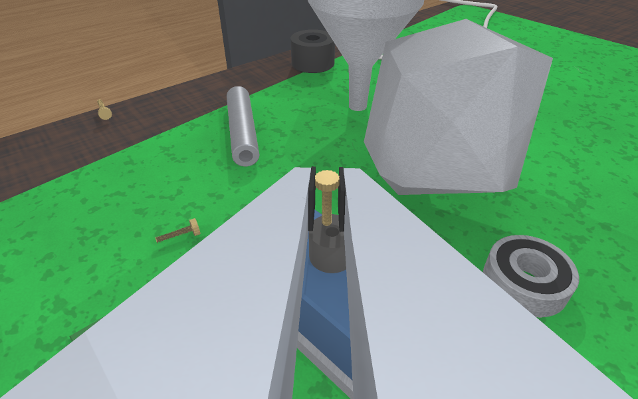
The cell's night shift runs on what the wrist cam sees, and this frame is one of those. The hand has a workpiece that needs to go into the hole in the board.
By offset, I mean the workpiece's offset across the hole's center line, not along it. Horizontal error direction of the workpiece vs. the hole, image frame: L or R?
L
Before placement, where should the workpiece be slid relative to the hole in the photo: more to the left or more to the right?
It should be slid more to the right.
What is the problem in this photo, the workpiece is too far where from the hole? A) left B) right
A
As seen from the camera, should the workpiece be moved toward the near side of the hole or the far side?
near
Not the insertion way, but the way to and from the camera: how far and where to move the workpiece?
3 mm closer to the camera
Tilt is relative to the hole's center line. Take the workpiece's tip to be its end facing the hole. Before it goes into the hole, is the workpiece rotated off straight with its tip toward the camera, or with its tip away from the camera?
It's rotated with its tip toward the camera.
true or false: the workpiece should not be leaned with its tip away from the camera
false
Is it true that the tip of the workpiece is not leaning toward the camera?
No
